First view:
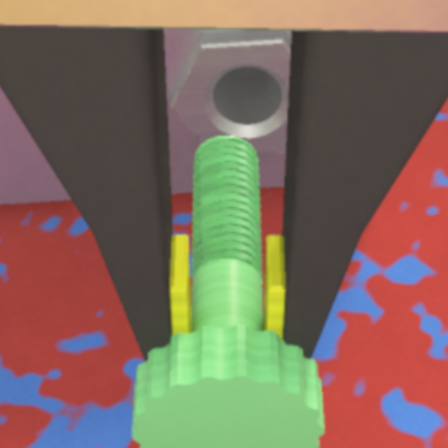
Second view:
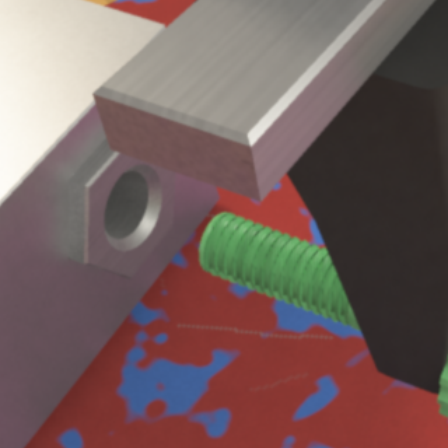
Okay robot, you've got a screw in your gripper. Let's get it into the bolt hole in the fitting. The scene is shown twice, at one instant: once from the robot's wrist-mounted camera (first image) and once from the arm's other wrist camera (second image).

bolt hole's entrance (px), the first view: (247, 102)
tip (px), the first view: (226, 159)
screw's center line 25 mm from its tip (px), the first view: (227, 281)
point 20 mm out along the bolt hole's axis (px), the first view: (248, 183)
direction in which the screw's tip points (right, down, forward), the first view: [-0.03, -0.81, 0.59]
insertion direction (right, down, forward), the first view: [-0.02, -0.79, 0.61]
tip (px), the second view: (216, 241)
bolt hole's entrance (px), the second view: (134, 208)
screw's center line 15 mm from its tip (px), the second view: (302, 274)
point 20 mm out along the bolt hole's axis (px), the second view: (240, 246)
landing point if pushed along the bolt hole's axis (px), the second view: (115, 205)
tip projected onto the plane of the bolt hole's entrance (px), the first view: (226, 84)
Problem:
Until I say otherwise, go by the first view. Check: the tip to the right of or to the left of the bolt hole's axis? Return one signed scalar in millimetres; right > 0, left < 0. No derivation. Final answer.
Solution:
-3.5
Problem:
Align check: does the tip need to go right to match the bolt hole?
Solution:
yes
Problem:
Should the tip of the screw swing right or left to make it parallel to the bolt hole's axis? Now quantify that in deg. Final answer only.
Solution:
0.4° right
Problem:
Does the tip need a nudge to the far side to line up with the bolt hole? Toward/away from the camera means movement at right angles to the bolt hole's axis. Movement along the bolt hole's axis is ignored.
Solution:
yes
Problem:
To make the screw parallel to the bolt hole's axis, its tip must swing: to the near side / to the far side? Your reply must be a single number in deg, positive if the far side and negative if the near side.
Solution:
+1.7
